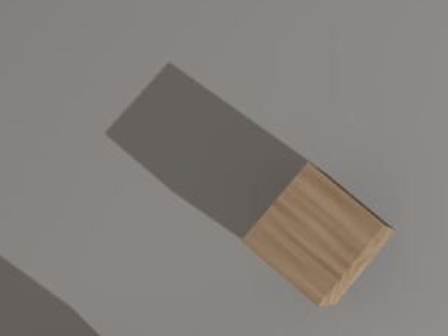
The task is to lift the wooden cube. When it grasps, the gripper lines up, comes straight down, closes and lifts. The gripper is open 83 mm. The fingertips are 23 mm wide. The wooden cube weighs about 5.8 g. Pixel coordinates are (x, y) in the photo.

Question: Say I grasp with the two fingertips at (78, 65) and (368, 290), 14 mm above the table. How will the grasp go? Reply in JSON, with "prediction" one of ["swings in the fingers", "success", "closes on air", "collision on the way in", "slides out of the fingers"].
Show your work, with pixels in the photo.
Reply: Way in: clear.
The fingers overlap it by 7 mm from their tips.
Width at the pads: 20 mm
Once gripped, the pads press on it head-on.
Weight: about 5.8 g
Center of mass: (322, 235), 3 mm horizontally from the middle of where it's gripped
The pads can hold that.
Answer: {"prediction": "success"}
